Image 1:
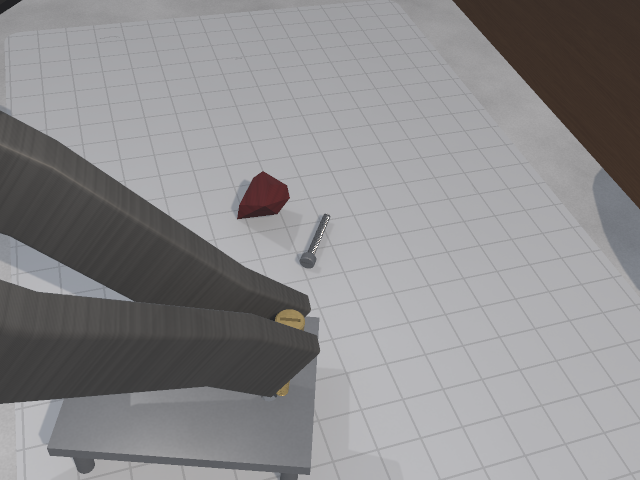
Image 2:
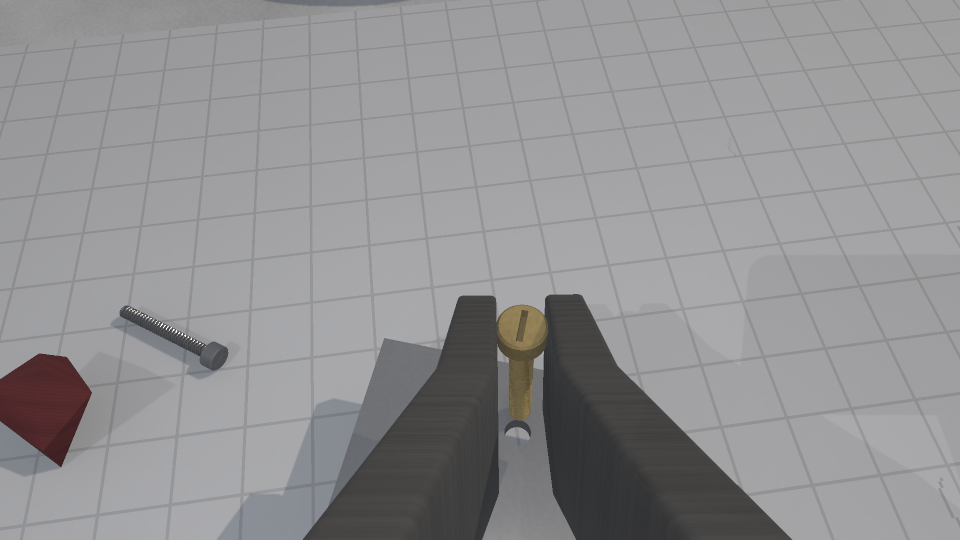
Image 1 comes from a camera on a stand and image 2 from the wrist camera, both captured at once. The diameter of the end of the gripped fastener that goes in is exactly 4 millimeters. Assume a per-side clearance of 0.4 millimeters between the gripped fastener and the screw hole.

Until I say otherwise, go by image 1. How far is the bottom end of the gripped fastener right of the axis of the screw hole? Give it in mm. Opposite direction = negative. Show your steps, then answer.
Tip at (281, 390), screw hole at (268, 393)
Gap along the axis ≈ 1.6 mm
Pushed straight in, it lands at (281, 393)
Its miss has a component of 12.4 px right
Scale that way ≈ 3.54 px/mm
Offset = 12.4 / 3.54 = 3.5 mm
Answer: 3.5

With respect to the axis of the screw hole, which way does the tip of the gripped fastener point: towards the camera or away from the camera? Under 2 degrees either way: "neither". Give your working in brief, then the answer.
Tip at (281, 390)
30 mm back along its center line: (290, 322)
If it were straight, that would be at (284, 323)
The difference has a component of 2.1 px away from the camera
At about 3.12 px/mm, that's 2.1 / 3.12 = 0.7 mm
Its rear end leans asin(0.7 / 30) = 1° that way, so its tip points towards the camera
Answer: neither

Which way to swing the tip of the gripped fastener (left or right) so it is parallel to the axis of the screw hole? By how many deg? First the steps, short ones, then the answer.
Tip at (281, 390)
30 mm back along its center line: (290, 322)
If it were straight, that would be at (284, 323)
The difference has a component of 5.0 px right
At about 3.97 px/mm, that's 5.0 / 3.97 = 1.3 mm
Its rear end leans asin(1.3 / 30) = 2° that way, so its tip points left
Answer: 2 degrees right

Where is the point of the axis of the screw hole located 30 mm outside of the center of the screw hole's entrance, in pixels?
(270, 327)

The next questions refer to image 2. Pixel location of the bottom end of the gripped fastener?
(519, 411)

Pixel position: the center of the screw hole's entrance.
(517, 432)

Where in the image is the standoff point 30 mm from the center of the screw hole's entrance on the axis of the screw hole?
(522, 364)

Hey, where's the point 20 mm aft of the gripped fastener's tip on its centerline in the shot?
(521, 360)

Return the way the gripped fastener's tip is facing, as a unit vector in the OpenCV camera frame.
[0.03, 0.56, 0.83]

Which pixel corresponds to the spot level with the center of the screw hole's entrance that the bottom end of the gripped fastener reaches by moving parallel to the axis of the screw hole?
(519, 414)
